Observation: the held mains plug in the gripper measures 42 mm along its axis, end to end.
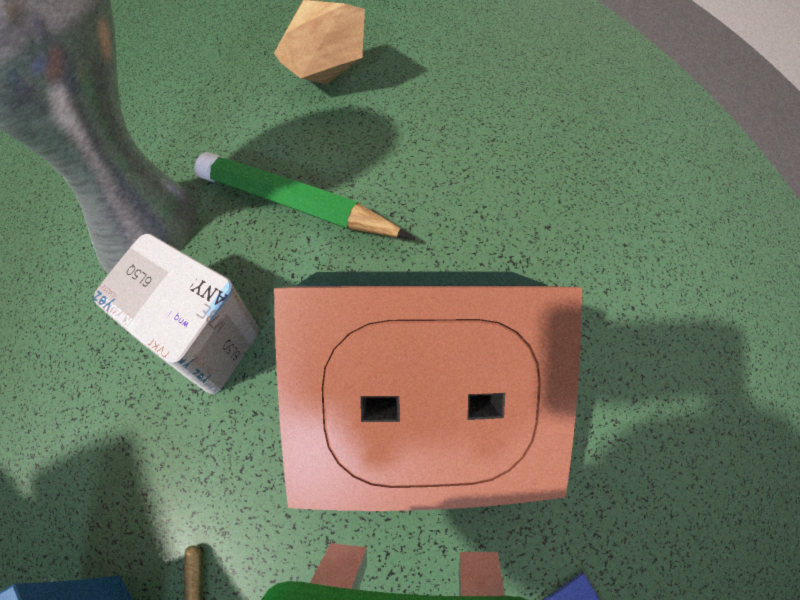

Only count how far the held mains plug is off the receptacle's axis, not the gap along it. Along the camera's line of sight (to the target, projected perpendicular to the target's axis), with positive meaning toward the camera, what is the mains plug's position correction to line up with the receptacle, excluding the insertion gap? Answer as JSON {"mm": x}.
{"mm": 19.2}
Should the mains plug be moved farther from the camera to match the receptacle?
No
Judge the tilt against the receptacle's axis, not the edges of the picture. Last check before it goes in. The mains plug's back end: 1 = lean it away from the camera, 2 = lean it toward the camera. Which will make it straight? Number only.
1
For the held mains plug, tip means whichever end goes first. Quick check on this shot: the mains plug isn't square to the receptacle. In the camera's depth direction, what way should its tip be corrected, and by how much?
Toward the camera, 4.9°
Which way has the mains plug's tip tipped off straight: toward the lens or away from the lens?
Away from the lens, by 4.9°.
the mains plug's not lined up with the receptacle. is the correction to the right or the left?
to the right
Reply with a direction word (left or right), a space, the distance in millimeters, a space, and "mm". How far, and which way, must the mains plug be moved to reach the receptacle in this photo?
right 9.1 mm
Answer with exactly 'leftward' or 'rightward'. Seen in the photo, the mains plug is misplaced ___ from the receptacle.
leftward
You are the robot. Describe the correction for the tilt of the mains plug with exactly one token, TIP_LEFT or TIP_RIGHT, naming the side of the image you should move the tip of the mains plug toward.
TIP_LEFT
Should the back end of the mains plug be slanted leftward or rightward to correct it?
It should be slanted rightward.
